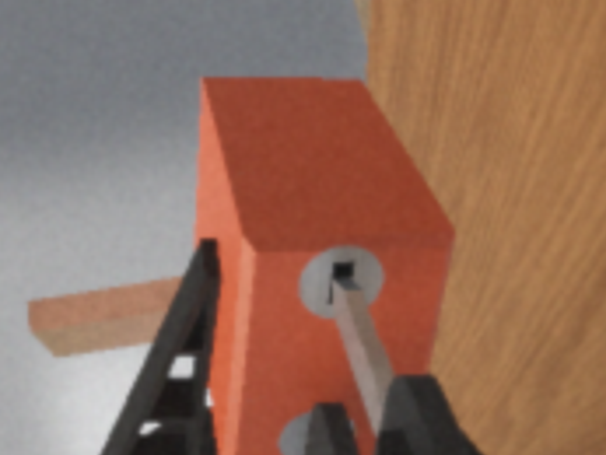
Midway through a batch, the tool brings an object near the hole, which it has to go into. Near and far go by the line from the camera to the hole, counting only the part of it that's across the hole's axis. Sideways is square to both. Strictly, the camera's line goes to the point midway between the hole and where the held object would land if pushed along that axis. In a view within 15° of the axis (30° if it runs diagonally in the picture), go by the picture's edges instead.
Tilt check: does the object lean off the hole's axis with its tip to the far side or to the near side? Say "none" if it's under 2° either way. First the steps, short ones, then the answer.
If it were straight, the object would be seen about 36° from end-on
It's seen about 36° from end-on
Its tail end leans 36 - 36 = 0°
Answer: none
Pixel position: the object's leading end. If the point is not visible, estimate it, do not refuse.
(341, 284)
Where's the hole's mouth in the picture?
(341, 283)
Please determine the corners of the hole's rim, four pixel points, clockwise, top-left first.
(333, 261), (355, 261), (348, 303), (327, 304)
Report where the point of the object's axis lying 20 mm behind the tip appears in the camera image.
(371, 365)
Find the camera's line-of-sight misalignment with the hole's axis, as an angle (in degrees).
35
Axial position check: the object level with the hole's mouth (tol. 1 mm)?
yes
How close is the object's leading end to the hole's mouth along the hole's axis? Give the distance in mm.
0.5 mm
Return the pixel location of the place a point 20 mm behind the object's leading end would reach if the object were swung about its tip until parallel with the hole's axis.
(371, 365)
